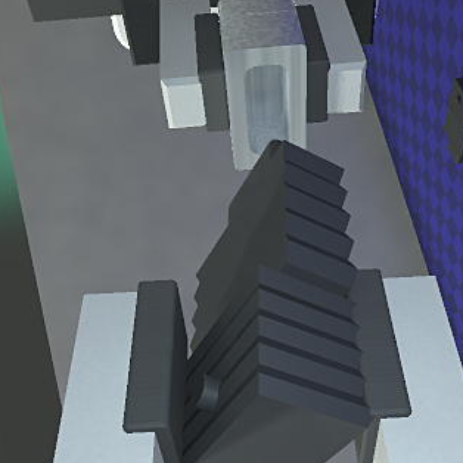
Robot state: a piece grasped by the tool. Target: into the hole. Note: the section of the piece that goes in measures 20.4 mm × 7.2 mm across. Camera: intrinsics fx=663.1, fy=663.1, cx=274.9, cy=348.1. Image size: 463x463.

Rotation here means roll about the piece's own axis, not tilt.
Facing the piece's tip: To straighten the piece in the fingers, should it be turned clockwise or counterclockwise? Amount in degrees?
clockwise, 31°
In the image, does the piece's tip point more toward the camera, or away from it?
away
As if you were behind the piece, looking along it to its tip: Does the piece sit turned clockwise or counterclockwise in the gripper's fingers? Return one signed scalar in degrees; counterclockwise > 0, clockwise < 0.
-31
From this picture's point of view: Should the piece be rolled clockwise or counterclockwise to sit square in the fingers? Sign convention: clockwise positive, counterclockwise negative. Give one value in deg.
-31
